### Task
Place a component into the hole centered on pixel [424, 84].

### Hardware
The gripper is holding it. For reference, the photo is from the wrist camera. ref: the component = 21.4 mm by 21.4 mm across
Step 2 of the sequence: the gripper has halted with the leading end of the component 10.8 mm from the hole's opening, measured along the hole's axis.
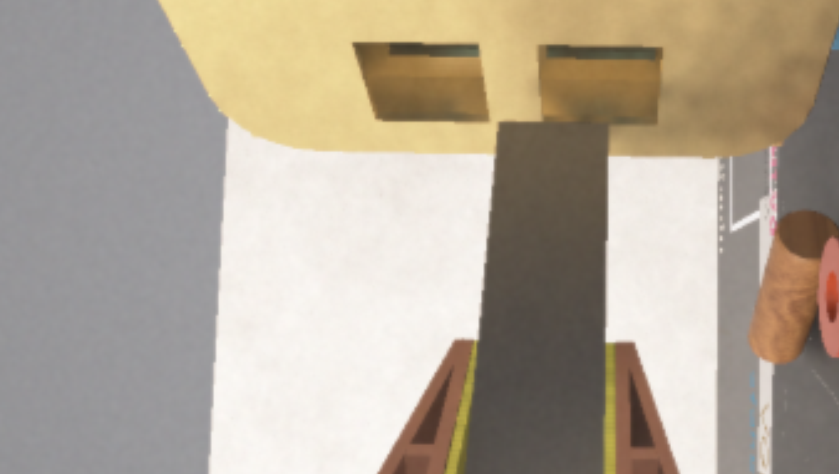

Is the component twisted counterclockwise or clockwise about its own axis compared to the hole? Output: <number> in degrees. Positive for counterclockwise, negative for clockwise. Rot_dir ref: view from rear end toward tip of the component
0
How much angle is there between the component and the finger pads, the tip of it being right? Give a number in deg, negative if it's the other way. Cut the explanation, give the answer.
0
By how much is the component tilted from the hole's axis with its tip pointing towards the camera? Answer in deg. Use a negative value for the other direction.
0
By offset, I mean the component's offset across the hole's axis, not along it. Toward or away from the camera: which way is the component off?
Away from the camera
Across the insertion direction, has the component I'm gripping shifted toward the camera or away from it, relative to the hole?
It has shifted away from the camera.
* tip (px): [555, 151]
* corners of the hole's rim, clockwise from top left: [351, 41], [478, 43], [490, 122], [376, 120]
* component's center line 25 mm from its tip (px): [550, 258]
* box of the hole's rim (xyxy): [351, 41, 490, 122]
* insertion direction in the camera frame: [0.02, -0.84, 0.54]
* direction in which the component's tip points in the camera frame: [0.02, -0.84, 0.54]
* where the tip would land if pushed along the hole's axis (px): [557, 109]
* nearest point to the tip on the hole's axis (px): [418, 126]
